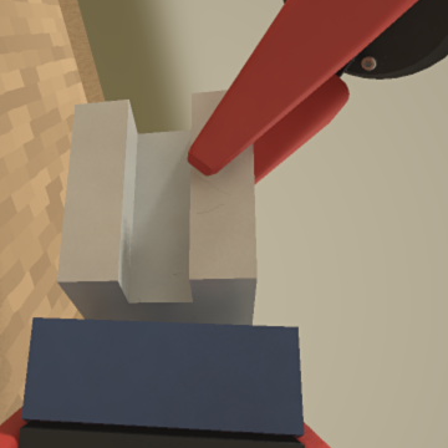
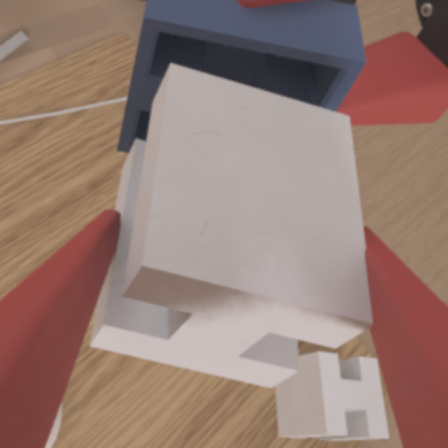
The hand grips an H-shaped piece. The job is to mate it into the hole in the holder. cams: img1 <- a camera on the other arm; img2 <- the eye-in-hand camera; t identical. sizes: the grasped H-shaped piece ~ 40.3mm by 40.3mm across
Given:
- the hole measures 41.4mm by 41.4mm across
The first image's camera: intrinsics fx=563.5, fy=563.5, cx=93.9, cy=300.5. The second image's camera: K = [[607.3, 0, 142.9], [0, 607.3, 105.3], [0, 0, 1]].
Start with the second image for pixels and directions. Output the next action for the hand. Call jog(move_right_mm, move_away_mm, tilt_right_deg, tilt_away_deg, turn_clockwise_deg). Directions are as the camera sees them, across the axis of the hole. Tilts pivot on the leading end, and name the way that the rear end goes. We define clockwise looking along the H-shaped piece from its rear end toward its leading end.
jog(-0.3, 0.4, 0, 0, -7)
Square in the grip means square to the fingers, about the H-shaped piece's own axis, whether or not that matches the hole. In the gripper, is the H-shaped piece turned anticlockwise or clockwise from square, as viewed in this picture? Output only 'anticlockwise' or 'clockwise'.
clockwise
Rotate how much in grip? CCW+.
+21°
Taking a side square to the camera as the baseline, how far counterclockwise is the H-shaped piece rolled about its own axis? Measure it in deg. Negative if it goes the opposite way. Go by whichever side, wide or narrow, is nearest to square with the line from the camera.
-20
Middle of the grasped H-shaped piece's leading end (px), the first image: [163, 313]
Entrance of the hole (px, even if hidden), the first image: [160, 355]
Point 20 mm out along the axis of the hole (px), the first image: [163, 274]
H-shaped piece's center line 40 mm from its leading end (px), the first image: [168, 166]
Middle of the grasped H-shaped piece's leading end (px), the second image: [226, 144]
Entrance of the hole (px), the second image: [226, 112]
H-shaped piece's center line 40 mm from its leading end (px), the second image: [218, 308]
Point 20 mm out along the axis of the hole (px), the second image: [223, 179]
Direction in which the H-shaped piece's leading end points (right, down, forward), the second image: [0.13, -0.75, 0.65]
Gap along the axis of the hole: 10.3 mm
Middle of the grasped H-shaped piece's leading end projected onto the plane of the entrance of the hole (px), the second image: [227, 111]
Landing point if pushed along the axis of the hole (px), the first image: [162, 355]
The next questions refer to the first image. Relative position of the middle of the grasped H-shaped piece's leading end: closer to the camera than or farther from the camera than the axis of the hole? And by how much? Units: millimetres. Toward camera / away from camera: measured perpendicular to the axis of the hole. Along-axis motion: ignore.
Closer, 0.2 mm
